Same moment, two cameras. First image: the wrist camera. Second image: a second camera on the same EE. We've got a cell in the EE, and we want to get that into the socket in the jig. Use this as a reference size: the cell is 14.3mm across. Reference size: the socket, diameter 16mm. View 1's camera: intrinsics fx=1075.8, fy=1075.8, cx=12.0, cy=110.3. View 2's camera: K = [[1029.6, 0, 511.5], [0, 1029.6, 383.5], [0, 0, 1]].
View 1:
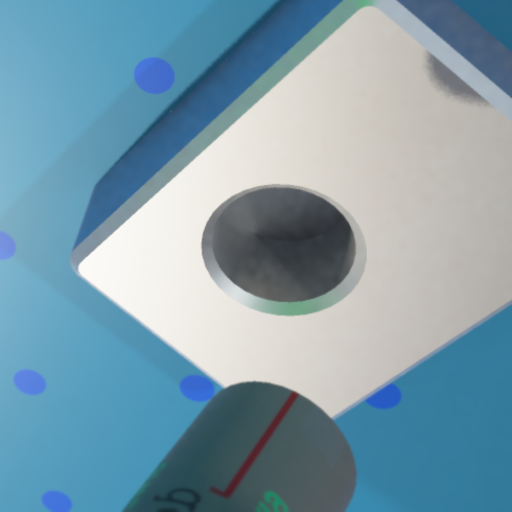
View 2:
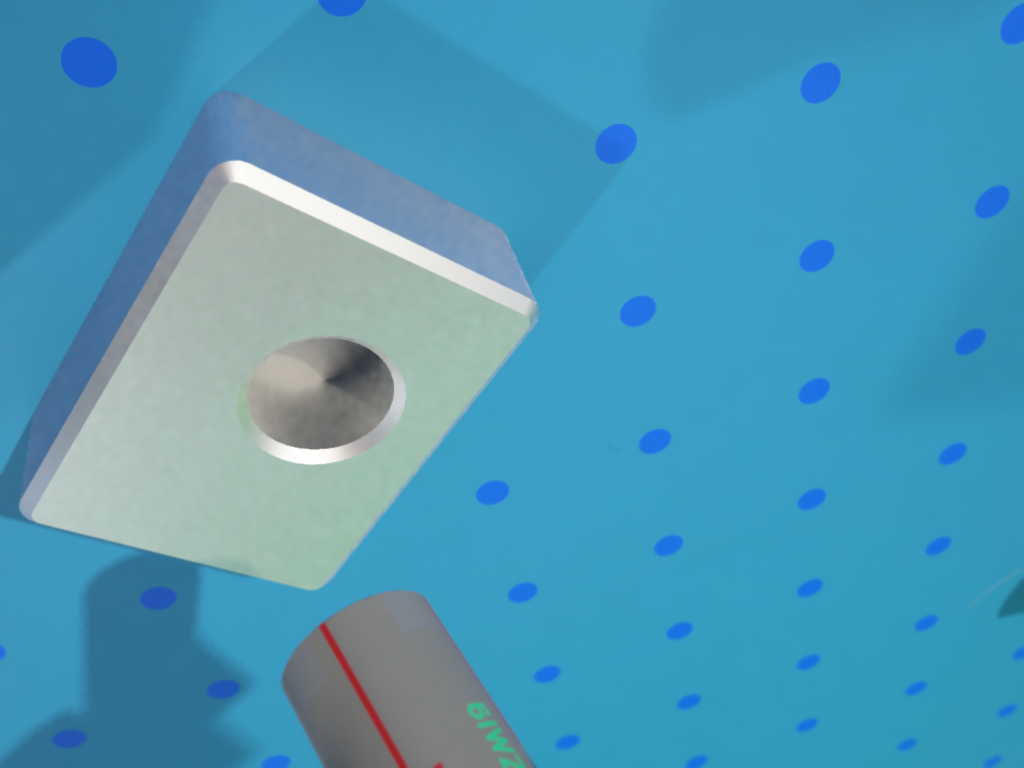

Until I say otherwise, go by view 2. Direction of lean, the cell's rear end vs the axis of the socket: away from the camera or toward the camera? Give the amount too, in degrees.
8° away
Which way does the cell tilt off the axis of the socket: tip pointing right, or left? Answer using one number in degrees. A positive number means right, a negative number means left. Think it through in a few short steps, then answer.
Tip at [355, 643]
10 mm back along its center line: [411, 737]
If it were straight, that would be at [371, 745]
The difference has a component of 40.5 px right
At about 12.51 px/mm, that's 40.5 / 12.51 = 3.2 mm
Its rear end leans asin(3.2 / 10) = 19° that way, so its tip points left
So: -19
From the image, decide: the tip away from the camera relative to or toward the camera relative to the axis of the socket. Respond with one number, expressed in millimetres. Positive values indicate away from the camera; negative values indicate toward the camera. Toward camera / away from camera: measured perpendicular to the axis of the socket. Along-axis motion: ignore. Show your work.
View 2: tip at [355, 643], socket at [323, 402]
View 1: tip at [276, 452], socket at [282, 252]
Let g be the gap along the axis, d the offset away from view 2's camera, and s the offset to the right in view 2
s ≈ -0.5 mm
In view 2 it looks 21.2 mm out along the axis: 0.65 g + 0.76 d = 21.2
In view 1 it looks 17.5 mm out along the axis: 0.58 g - 0.81 d - 0.06 s = 17.5
Solving: g = 31.5 mm, d = 1.0 mm
So: 1.0
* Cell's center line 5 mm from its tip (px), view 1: [255, 484]
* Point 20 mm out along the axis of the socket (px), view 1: [274, 372]
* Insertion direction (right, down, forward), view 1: [0.25, -0.48, 0.84]
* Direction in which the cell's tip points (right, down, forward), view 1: [0.55, -0.30, 0.78]
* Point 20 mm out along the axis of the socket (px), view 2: [345, 538]
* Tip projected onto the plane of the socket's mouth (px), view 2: [319, 410]
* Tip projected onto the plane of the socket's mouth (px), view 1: [288, 245]
